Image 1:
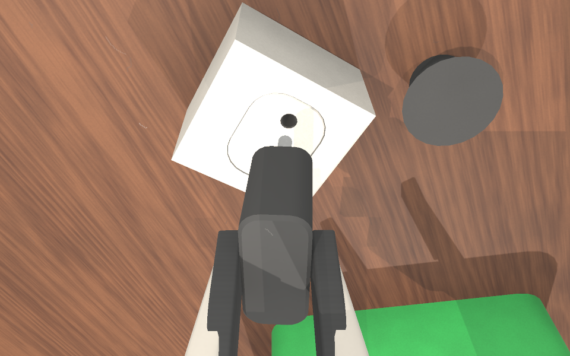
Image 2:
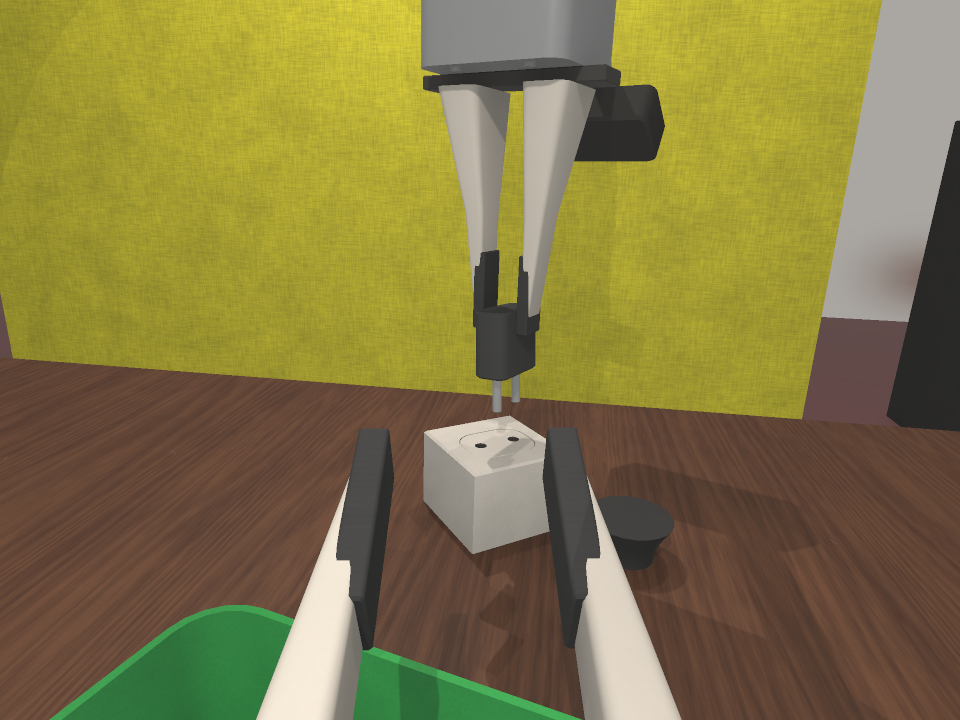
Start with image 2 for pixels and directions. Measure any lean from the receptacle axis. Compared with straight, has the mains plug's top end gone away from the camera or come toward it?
Away
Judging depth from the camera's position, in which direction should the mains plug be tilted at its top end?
Toward the camera's position
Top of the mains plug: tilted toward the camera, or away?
Away
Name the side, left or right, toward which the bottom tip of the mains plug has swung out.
right
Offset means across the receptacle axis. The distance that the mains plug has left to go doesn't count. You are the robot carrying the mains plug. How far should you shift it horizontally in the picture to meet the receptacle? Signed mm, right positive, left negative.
-3.8 mm
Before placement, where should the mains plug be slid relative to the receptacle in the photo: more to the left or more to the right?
It should be slid more to the left.
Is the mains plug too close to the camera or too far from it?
Too far
